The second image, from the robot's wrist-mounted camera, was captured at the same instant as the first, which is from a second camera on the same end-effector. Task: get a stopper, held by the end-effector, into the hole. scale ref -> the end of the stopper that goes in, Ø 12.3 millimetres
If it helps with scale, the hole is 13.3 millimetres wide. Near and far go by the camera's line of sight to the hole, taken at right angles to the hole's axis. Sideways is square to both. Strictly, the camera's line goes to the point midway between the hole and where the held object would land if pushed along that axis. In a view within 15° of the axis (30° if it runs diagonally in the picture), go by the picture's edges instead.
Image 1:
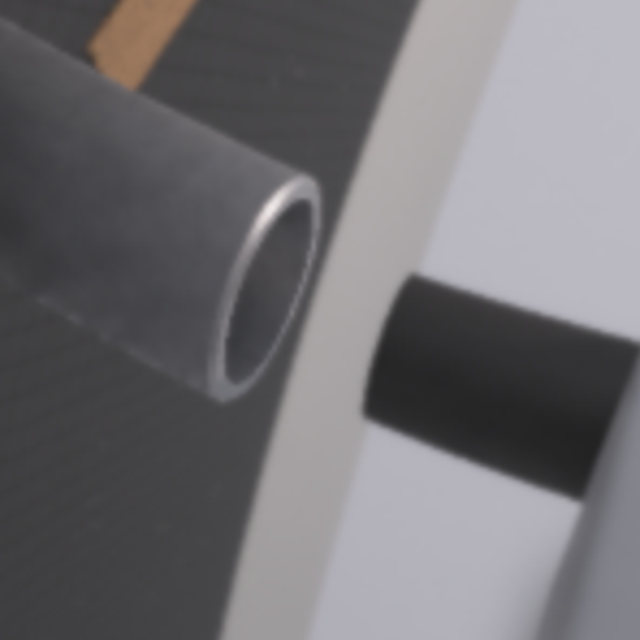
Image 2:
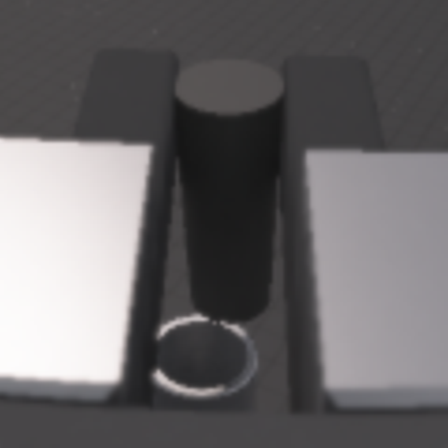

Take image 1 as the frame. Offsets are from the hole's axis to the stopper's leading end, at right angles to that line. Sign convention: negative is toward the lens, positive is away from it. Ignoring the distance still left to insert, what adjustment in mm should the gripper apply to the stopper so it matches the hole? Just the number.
-5.6
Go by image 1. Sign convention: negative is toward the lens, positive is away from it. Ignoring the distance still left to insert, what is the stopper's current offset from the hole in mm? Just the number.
5.6
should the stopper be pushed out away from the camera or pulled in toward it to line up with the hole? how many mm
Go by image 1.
pulled in toward the camera, 5.6 mm
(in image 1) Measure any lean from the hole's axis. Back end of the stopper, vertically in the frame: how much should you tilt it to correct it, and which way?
2°, down
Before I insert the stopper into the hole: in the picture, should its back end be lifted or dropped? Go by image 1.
Dropped
